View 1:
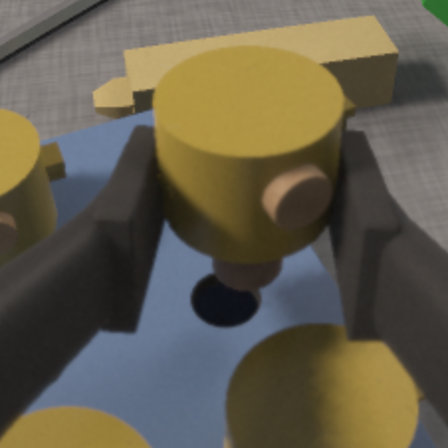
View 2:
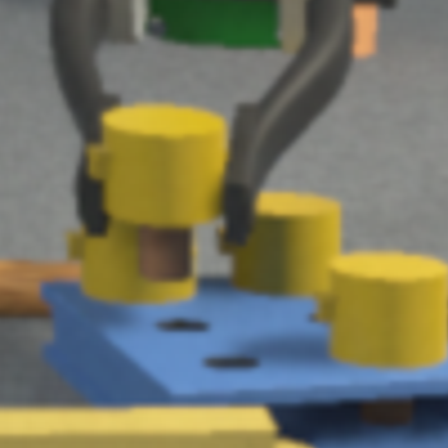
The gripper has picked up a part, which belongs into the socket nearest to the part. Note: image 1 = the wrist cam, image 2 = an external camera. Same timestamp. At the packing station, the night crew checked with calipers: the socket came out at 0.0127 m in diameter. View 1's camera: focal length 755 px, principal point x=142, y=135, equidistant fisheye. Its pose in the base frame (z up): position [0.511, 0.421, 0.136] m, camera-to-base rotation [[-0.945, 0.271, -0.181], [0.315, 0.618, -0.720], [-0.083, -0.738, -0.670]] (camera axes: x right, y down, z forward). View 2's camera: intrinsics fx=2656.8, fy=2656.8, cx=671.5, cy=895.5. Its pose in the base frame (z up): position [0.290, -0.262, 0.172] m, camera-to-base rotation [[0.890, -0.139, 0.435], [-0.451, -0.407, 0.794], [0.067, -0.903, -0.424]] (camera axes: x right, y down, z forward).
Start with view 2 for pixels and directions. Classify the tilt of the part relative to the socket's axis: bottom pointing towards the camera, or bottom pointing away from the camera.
Away
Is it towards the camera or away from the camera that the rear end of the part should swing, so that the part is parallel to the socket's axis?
Away
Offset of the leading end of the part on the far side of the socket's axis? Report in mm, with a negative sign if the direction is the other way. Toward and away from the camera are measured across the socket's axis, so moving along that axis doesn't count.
1.3
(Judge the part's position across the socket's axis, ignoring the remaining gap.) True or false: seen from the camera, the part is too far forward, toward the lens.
False
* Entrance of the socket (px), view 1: x=225, y=298
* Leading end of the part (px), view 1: x=247, y=265
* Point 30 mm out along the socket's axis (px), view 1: x=225, y=188
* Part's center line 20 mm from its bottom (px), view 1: x=248, y=179
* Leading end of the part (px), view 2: x=166, y=275
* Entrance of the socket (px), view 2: x=182, y=325
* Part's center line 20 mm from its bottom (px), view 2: x=165, y=190
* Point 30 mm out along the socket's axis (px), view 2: x=181, y=197
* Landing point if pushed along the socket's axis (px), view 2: x=166, y=323
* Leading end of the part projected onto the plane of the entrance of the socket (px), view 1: x=245, y=302
